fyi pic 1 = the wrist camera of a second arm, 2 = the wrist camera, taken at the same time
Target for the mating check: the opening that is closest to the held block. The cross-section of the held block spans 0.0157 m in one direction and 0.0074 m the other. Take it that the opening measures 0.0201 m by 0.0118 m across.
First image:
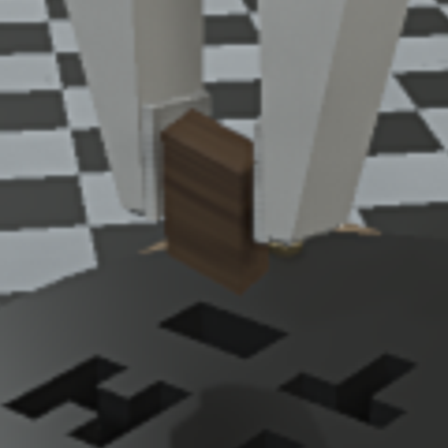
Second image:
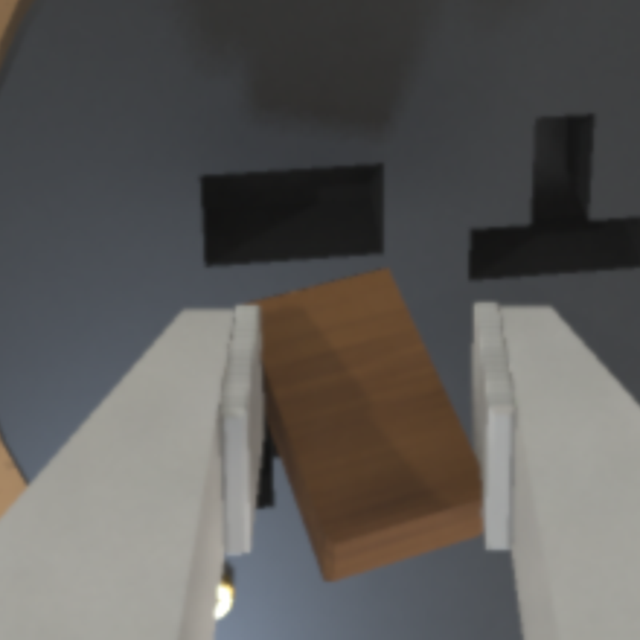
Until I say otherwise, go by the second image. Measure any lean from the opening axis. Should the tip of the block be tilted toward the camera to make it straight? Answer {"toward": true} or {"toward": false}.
{"toward": false}
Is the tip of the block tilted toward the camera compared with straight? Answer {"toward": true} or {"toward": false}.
{"toward": true}
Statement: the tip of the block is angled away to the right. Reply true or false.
false
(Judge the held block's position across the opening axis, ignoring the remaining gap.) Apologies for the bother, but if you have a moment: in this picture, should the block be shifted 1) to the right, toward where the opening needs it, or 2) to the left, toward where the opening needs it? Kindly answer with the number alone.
2
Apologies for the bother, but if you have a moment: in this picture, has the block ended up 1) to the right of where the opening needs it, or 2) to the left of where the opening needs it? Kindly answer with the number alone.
1
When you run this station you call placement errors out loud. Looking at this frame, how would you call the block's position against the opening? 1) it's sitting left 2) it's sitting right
2
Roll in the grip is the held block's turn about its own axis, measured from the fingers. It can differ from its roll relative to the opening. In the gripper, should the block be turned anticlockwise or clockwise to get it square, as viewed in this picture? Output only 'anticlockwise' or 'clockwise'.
anticlockwise
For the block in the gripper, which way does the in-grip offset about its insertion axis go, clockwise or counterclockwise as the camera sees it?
clockwise
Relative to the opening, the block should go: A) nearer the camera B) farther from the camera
A
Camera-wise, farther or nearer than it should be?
Farther
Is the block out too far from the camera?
Yes
